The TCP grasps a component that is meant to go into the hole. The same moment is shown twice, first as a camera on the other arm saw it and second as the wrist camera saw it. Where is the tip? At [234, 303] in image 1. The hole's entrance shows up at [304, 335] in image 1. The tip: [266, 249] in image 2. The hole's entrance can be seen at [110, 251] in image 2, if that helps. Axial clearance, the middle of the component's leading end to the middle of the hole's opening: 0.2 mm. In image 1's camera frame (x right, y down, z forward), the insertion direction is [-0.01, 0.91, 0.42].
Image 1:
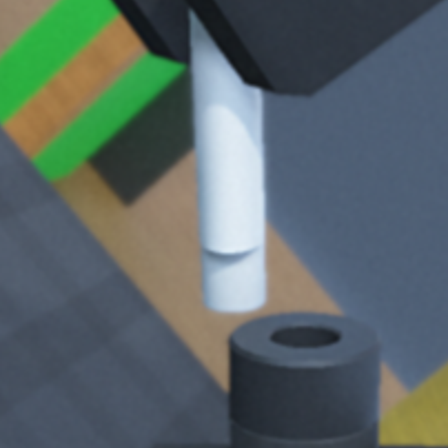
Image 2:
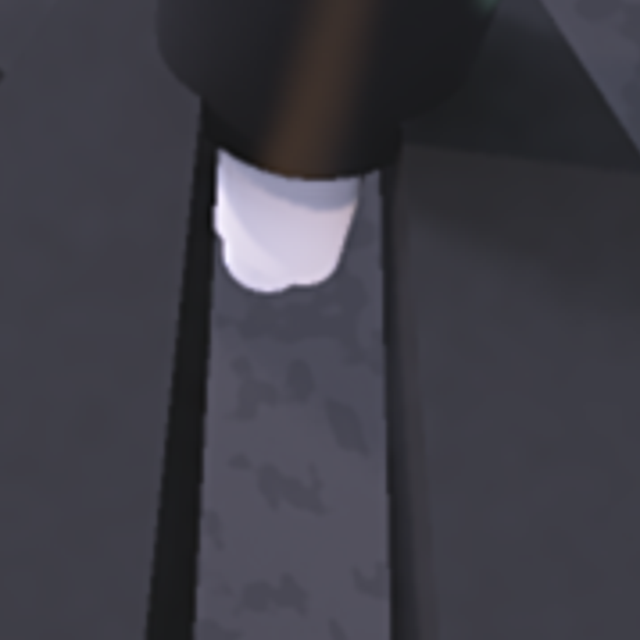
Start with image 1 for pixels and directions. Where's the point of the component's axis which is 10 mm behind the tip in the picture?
[230, 193]

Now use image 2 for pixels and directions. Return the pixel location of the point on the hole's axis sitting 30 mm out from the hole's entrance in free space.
[88, 101]

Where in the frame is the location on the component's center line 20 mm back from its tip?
[287, 157]

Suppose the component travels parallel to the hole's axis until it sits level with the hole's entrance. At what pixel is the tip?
[266, 250]

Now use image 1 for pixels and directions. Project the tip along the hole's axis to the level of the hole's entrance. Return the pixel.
[234, 305]

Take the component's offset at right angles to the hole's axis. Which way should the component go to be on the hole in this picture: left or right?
right

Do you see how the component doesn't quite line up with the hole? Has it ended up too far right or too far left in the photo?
It's ended up too far left.

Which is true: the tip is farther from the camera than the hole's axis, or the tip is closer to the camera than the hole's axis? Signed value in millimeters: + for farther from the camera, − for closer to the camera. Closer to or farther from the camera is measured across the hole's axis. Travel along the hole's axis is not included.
7.8

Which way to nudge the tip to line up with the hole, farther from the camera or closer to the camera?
closer

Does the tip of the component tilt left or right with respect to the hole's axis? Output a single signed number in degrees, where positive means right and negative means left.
1

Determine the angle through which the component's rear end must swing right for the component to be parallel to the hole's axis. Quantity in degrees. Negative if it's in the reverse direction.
1

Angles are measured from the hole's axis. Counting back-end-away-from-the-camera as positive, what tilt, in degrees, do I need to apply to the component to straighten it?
-2 degrees

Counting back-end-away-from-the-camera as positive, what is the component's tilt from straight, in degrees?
2 degrees

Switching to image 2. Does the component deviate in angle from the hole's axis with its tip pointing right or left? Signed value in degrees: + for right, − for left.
-2

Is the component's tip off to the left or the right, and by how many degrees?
The left, 2°

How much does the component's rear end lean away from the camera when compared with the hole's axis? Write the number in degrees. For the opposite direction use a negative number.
0
